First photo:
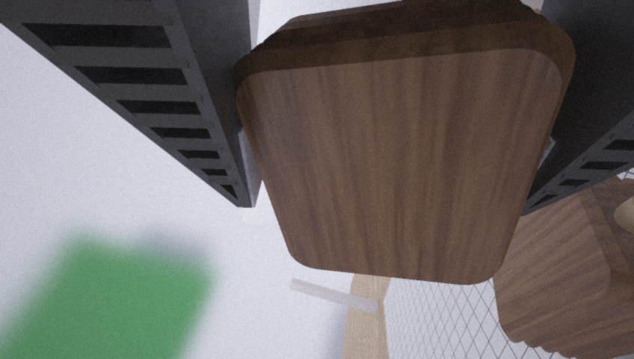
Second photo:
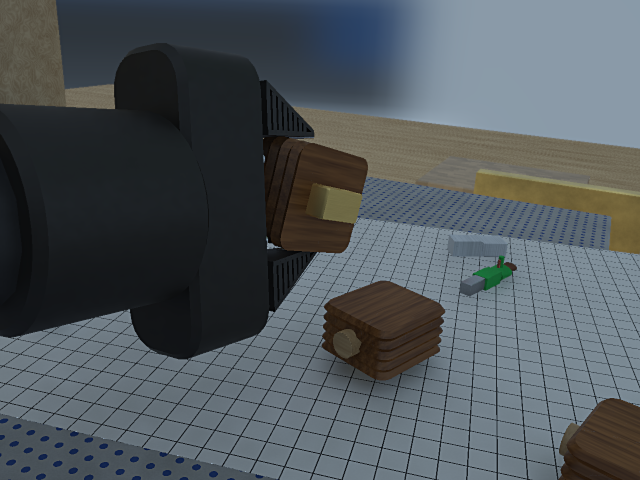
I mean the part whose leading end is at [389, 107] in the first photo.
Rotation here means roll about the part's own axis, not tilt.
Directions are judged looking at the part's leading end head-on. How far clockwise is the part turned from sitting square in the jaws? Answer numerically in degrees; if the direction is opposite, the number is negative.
10.5
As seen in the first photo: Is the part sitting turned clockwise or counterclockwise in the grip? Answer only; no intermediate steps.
Counterclockwise
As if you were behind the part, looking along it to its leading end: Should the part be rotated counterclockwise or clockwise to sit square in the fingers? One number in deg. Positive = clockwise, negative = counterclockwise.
10.5
